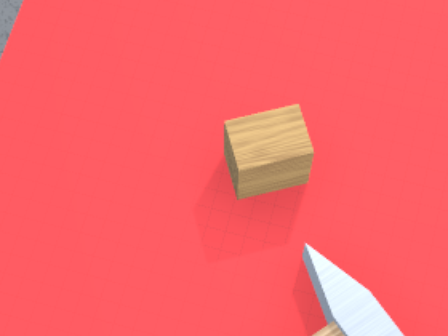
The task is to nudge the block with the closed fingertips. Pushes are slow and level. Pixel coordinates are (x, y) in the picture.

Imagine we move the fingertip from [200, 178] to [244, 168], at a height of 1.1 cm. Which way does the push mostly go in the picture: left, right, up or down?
right

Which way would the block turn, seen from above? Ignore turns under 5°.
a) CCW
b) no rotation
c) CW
b
